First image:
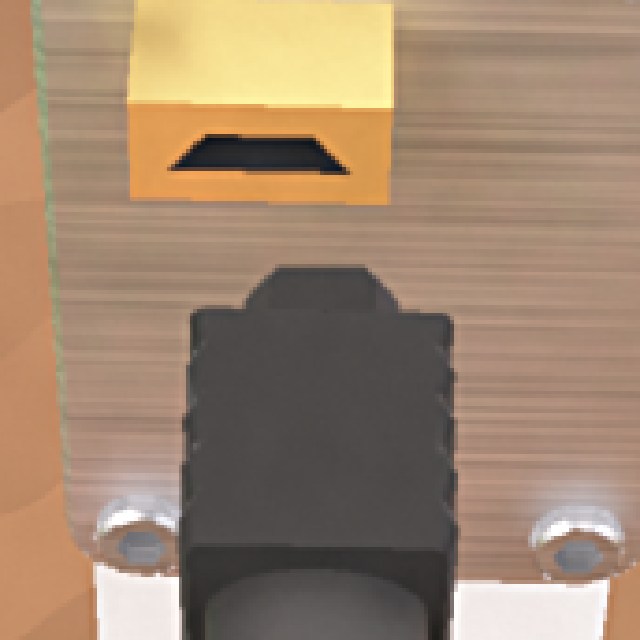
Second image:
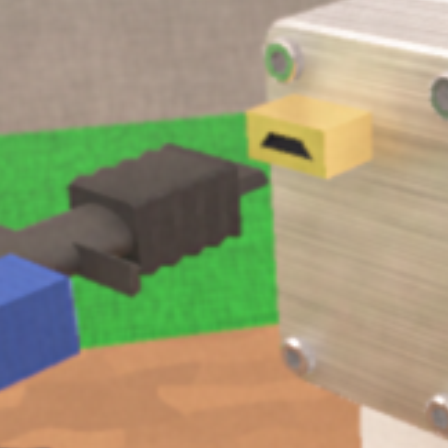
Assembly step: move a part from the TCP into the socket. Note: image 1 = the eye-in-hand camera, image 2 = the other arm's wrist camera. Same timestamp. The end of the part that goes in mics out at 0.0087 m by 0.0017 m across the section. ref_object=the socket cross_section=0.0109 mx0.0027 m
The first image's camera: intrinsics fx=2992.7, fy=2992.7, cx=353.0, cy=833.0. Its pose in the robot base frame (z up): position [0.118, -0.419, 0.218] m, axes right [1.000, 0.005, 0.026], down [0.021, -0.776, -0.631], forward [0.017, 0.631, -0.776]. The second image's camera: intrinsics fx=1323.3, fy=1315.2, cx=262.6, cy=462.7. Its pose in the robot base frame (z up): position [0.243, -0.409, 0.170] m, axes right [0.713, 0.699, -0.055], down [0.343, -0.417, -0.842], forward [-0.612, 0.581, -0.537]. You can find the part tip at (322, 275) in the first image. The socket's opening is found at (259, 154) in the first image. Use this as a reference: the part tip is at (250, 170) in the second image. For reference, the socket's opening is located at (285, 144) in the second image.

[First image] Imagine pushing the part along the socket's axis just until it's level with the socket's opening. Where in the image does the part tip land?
(324, 152)

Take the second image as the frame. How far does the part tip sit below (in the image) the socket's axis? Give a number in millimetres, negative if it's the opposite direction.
1

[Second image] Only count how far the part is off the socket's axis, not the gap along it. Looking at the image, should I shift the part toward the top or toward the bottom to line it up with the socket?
Shift it toward the top of the image.

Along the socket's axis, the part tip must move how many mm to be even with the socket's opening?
11 mm

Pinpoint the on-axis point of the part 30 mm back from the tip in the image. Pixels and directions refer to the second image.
(78, 240)

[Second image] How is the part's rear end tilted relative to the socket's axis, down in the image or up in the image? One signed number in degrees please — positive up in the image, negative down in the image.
0

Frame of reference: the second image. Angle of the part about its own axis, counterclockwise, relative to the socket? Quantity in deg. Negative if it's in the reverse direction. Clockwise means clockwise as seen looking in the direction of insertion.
0

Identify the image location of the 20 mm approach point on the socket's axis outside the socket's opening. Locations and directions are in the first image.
(250, 387)

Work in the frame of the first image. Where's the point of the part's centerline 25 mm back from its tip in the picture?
(316, 599)

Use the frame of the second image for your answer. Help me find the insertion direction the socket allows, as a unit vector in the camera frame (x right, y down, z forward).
[0.70, -0.42, 0.58]

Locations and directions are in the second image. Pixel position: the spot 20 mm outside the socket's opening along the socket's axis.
(182, 185)

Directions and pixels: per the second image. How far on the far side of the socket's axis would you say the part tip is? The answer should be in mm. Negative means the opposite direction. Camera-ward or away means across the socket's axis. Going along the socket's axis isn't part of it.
-3

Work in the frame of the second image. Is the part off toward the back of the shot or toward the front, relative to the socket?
Toward the front

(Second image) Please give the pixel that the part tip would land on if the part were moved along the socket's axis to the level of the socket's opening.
(305, 148)
